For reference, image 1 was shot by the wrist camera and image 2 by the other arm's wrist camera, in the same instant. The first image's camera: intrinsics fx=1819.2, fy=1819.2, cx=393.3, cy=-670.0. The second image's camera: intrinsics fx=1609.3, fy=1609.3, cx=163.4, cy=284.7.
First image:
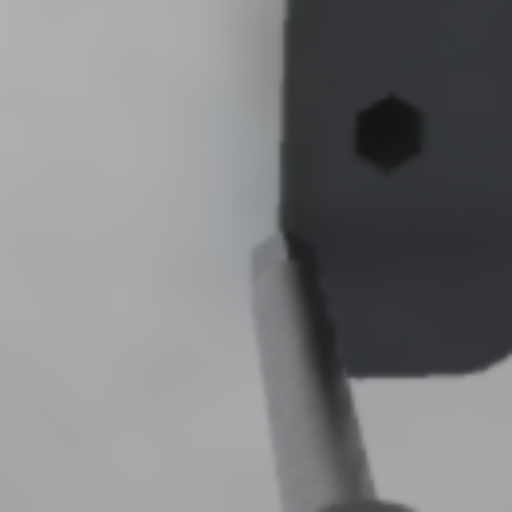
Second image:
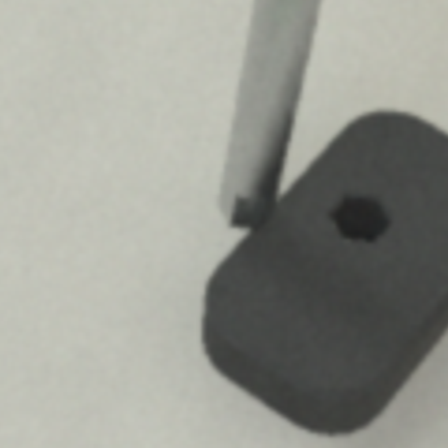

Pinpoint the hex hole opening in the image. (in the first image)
[390, 134]

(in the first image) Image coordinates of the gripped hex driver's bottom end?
[282, 264]

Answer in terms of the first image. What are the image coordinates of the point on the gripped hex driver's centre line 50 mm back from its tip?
[322, 466]

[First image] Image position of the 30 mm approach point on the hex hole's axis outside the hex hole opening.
[418, 238]

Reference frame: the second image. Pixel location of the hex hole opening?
[360, 217]

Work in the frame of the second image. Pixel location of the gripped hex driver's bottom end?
[245, 211]

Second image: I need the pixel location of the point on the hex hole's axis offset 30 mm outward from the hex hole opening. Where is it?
[383, 111]

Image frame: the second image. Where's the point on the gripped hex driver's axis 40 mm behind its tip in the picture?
[276, 55]

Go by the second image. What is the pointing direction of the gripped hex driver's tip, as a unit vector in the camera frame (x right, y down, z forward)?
[-0.08, 0.55, 0.83]

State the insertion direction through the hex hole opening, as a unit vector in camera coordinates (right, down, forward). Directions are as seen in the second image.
[-0.02, 0.53, 0.85]

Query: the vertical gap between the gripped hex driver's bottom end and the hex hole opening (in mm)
5.3 mm

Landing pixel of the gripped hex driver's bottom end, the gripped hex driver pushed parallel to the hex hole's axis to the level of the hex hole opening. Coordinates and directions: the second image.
[243, 228]

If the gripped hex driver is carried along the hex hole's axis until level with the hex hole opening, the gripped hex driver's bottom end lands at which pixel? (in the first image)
[280, 245]

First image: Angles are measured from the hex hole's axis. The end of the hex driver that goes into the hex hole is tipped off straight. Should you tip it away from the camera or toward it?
toward

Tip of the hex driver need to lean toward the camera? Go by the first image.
Yes

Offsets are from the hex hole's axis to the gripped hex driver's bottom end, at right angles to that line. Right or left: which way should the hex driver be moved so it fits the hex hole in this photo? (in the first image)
right

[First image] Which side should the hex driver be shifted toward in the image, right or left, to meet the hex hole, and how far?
Right, 17.6 mm

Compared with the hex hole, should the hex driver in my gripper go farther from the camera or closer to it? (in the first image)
It should go closer to the camera.

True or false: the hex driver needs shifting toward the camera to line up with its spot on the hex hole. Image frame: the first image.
True

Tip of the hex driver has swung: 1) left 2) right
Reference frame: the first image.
1

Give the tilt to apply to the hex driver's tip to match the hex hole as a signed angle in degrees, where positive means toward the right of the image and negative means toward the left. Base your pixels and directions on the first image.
+2°

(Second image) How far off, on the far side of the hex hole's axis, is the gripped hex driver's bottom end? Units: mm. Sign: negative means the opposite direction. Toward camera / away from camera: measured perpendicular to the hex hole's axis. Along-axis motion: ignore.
-6.3

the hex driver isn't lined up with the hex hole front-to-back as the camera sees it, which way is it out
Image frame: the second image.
forward, toward the camera
